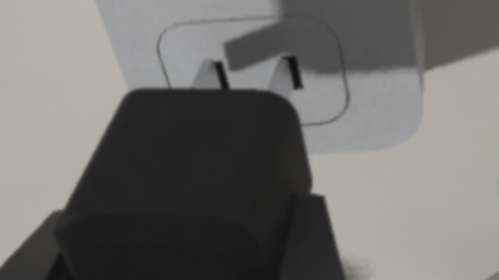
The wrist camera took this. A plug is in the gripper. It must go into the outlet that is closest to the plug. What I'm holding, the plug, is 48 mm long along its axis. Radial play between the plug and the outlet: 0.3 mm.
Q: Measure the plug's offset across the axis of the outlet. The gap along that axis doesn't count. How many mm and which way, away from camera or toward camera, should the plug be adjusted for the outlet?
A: 3.0 mm away from the camera.
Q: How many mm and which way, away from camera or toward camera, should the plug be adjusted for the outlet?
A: 3.0 mm away from the camera.
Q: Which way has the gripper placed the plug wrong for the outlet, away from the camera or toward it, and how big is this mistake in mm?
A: Toward the camera, 3.0 mm.
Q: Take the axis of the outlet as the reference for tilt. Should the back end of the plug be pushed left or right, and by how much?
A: Right, 6°
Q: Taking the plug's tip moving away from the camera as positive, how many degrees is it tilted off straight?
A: -2°
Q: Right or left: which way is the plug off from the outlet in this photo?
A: It's off to the left.
